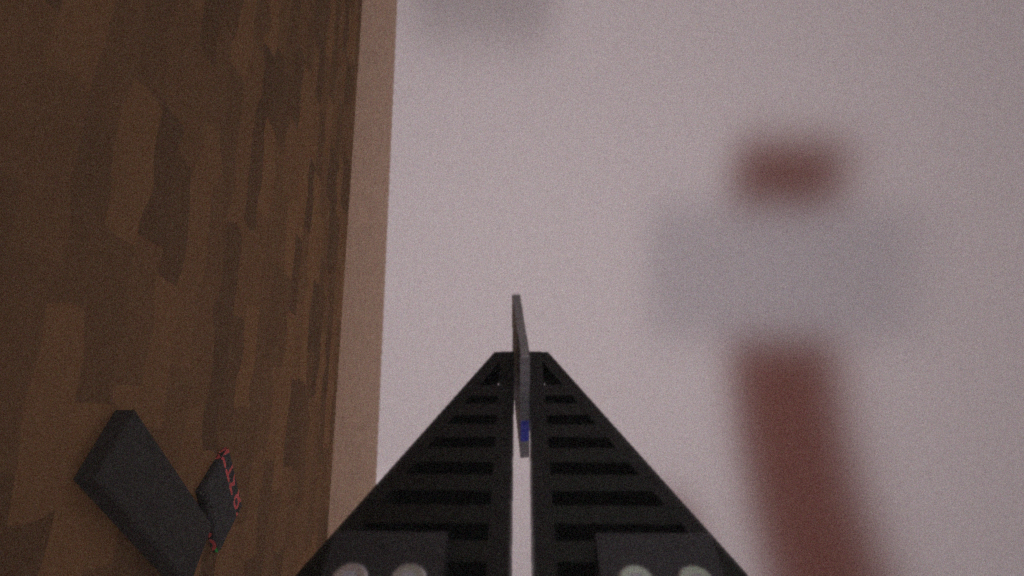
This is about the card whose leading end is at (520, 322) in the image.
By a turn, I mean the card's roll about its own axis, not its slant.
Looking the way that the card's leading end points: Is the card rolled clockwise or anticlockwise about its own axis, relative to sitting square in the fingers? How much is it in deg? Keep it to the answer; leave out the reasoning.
5 degrees clockwise

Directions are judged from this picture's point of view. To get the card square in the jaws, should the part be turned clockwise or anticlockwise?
clockwise

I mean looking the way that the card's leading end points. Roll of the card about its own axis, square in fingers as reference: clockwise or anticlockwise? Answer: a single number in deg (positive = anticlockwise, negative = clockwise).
-5
